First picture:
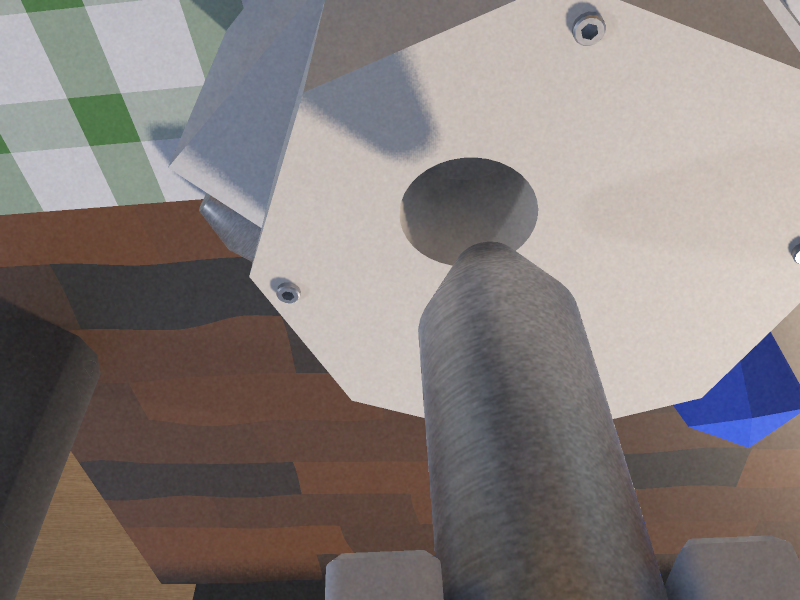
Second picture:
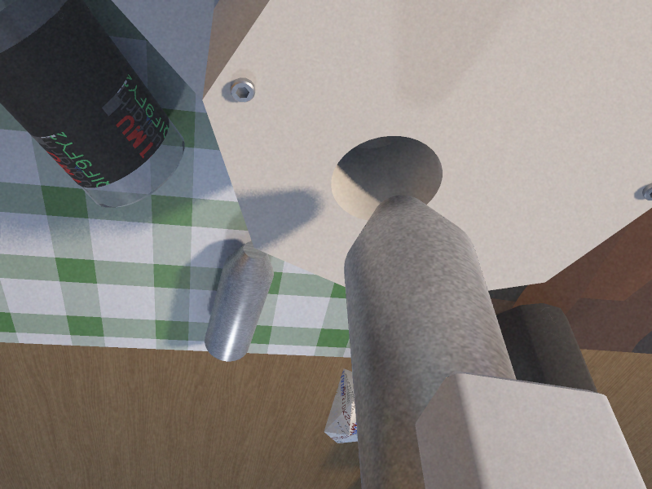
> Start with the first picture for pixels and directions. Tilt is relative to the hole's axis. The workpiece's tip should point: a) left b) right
b
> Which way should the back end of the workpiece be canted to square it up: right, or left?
It should be canted left.
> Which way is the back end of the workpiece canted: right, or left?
It's canted right.
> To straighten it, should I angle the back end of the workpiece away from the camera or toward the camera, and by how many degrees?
Away from the camera, 2 degrees
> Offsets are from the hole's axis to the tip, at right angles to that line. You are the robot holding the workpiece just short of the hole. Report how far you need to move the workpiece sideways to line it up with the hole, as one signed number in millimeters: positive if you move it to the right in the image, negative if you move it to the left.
-2.9 mm
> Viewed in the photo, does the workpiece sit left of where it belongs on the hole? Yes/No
No
